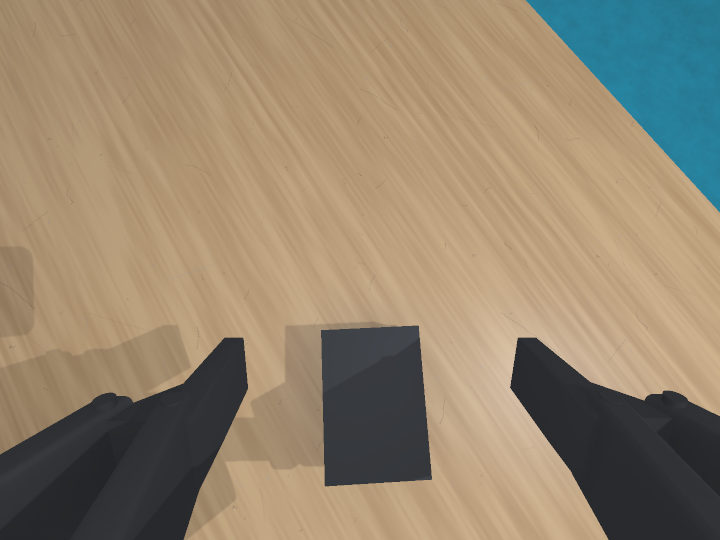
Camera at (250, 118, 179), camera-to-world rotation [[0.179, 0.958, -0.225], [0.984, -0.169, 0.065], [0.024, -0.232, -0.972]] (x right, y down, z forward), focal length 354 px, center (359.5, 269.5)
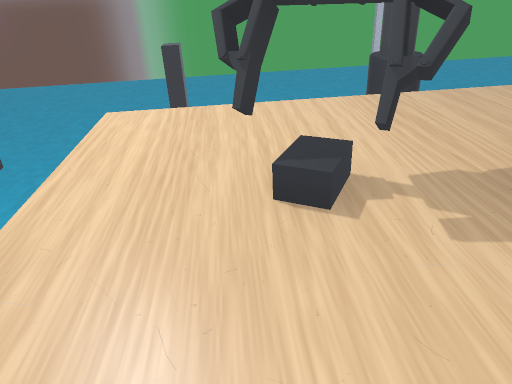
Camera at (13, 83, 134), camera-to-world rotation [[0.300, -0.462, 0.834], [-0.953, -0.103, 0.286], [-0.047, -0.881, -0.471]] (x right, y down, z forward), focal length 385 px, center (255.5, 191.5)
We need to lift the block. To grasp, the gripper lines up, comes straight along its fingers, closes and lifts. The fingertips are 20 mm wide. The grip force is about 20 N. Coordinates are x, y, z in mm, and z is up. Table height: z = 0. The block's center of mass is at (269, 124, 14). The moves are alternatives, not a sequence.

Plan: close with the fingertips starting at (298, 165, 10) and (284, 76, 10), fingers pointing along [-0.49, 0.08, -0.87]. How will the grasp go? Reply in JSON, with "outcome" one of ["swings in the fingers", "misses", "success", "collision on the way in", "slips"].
{"outcome": "success"}

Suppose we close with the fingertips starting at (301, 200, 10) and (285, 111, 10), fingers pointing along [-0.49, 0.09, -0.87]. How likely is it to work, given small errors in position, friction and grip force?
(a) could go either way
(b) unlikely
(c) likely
b

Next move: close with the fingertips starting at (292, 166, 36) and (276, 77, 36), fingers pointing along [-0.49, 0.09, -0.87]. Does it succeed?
No.

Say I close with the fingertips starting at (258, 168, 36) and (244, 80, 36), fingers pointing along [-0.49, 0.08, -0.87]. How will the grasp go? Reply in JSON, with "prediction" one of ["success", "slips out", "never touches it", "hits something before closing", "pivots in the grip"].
{"prediction": "never touches it"}
